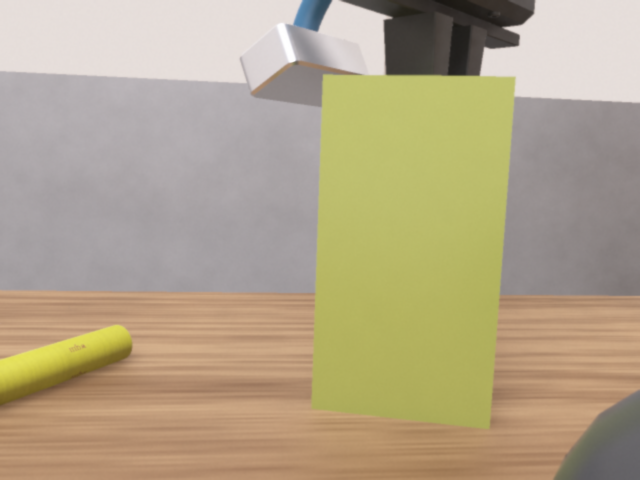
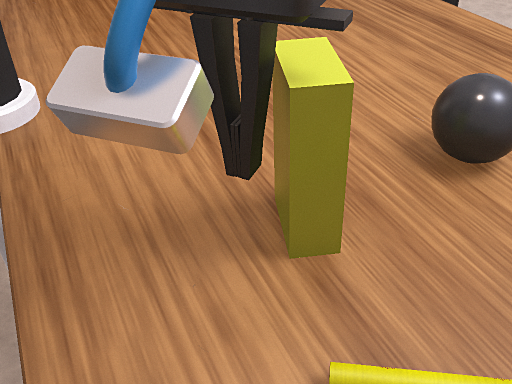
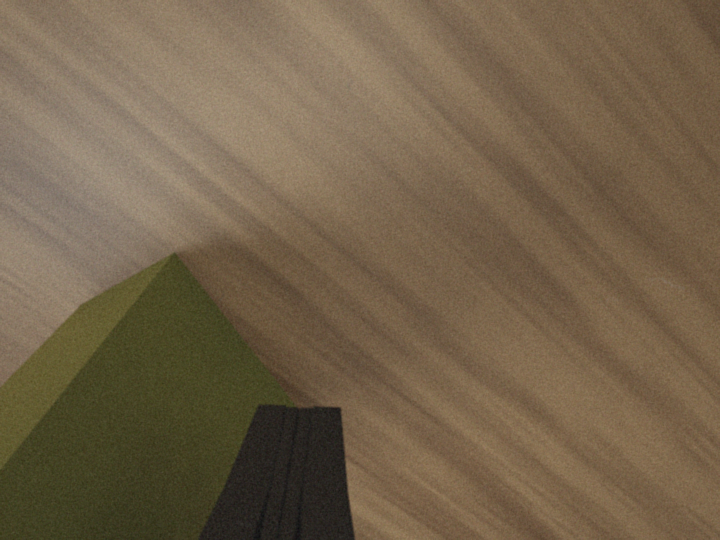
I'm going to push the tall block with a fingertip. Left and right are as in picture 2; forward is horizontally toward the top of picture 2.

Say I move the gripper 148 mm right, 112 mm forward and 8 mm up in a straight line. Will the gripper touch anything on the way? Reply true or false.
true
